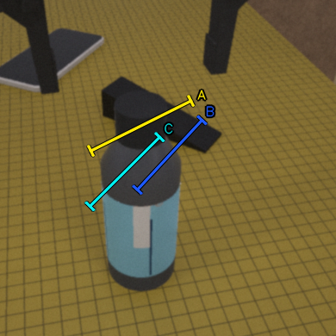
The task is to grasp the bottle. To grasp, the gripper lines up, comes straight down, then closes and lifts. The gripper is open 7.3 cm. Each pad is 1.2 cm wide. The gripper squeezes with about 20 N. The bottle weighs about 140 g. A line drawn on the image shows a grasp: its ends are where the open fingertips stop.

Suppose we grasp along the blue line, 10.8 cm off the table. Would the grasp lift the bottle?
No
